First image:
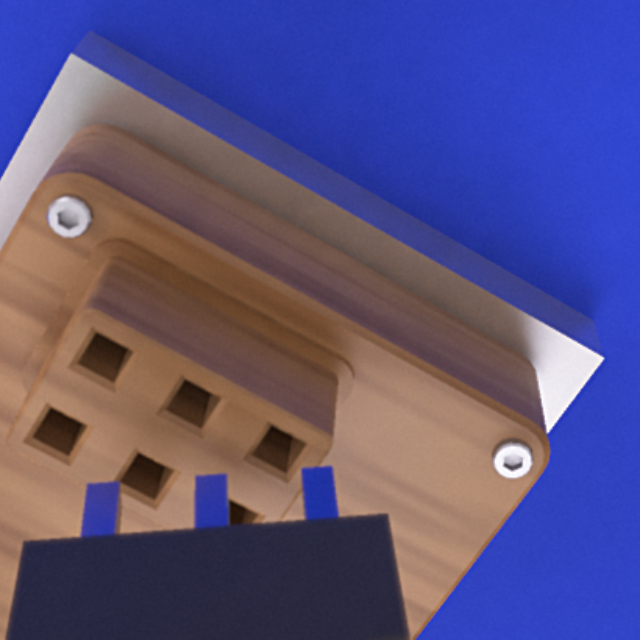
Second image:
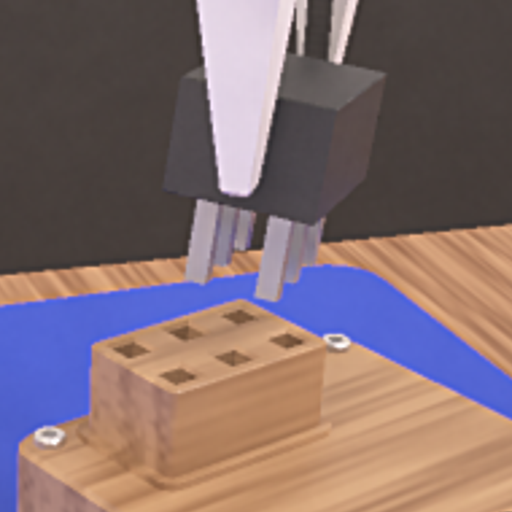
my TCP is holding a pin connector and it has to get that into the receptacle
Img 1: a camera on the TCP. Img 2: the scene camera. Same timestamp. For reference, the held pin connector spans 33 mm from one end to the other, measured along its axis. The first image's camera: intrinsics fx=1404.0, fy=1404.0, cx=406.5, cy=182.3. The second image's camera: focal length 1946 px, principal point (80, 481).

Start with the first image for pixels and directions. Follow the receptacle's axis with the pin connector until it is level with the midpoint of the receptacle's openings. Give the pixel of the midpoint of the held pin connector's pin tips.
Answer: (226, 476)

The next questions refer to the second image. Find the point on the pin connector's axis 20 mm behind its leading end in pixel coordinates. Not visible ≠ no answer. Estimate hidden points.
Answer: (273, 154)

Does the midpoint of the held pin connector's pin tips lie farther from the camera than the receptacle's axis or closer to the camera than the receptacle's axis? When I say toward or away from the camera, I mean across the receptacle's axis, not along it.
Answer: Farther

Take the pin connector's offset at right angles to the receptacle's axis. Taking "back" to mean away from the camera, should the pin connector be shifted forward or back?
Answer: forward

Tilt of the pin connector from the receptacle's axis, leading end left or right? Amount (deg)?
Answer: 6° left

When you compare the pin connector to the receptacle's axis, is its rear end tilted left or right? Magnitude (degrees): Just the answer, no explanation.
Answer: 6° right

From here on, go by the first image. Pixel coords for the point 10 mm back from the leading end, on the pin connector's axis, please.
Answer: (214, 588)

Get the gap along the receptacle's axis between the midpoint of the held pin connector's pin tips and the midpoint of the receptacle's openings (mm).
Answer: 11.2

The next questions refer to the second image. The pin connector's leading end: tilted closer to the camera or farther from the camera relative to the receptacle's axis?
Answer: Closer

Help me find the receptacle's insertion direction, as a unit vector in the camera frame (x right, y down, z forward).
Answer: [-0.02, 0.88, 0.48]

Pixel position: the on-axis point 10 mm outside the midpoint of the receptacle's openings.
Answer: (213, 287)

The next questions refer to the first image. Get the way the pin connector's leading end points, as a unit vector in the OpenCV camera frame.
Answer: [-0.12, -0.42, 0.90]

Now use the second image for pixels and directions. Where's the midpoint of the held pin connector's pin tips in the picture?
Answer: (252, 270)

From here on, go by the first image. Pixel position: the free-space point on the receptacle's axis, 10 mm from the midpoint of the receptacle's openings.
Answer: (155, 489)

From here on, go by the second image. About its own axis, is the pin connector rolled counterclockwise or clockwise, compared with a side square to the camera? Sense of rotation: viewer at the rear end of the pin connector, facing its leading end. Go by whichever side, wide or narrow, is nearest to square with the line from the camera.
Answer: Clockwise

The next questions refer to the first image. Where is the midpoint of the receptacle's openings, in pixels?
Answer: (168, 443)

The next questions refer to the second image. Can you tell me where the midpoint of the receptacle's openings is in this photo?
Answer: (210, 342)

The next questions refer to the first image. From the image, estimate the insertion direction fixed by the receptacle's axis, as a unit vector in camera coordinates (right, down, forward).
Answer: [0.00, -0.36, 0.93]

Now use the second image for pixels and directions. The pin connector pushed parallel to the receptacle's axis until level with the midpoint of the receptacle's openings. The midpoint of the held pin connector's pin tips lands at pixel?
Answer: (247, 331)

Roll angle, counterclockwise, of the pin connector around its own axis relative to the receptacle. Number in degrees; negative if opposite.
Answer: 32

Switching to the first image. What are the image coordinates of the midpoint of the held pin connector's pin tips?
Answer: (214, 529)
